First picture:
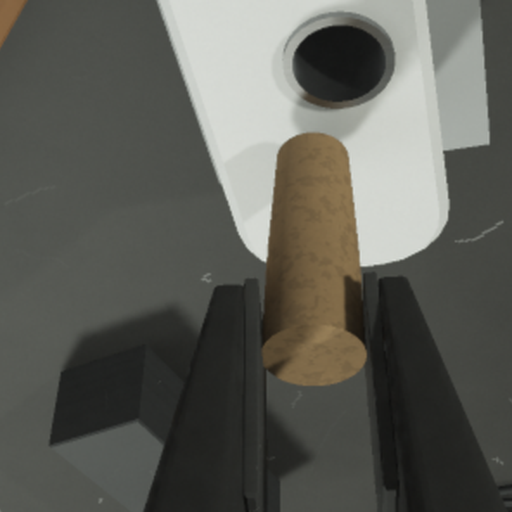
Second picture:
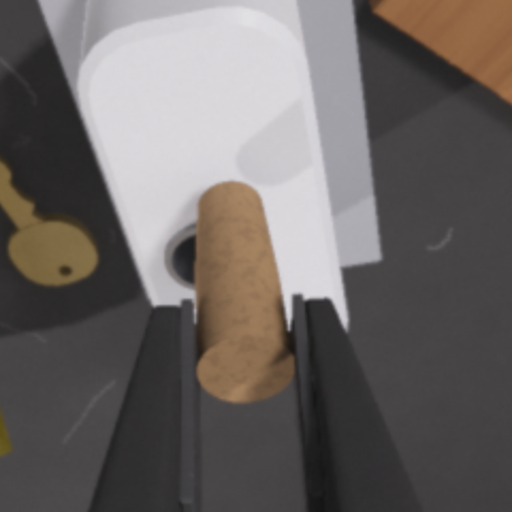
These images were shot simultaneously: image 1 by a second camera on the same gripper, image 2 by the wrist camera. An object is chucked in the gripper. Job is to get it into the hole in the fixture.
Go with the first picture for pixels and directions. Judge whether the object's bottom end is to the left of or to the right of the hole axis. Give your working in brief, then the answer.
Tip at (312, 159), hole at (339, 64)
Gap along the axis ≈ 3.3 mm
Pushed straight in, it lands at (312, 144)
Its miss has a component of 30.1 px left
Scale that way ≈ 6.99 px/mm
Offset = 30.1 / 6.99 = 4.3 mm
So: left
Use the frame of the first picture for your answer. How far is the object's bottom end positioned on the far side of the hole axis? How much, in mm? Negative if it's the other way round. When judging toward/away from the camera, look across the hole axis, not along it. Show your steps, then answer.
The first picture: tip at (312, 159), hole at (339, 64)
The second picture: tip at (230, 207), hole at (209, 260)
Let g be the gap along the axis, d the offset away from the first picture's camera, and s the offset to the right in the first picture
s ≈ -4.3 mm
In the first picture it looks 13.2 mm out along the axis: 0.6 g + 0.8 d + 0.02 s = 13.2
In the second picture it looks -8.3 mm out along the axis: 0.68 g - 0.73 d + 0.03 s = -8.3
Solving: g = 3.2 mm, d = 14.2 mm
So: 14.2
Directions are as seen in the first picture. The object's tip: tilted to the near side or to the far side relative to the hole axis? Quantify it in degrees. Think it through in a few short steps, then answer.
If it were straight, the object would be seen about 42° from end-on
It's seen about 44° from end-on
Its back end leans 44 - 42 = 2° to the far side, so its tip points to the near side
So: 2° to the near side
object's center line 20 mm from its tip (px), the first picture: (313, 263)
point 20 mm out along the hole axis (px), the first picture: (345, 163)
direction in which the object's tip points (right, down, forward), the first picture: [-0.01, -0.78, 0.62]
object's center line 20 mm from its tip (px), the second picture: (238, 292)
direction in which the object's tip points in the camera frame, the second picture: [-0.08, -0.70, 0.71]
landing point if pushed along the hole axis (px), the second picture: (229, 194)
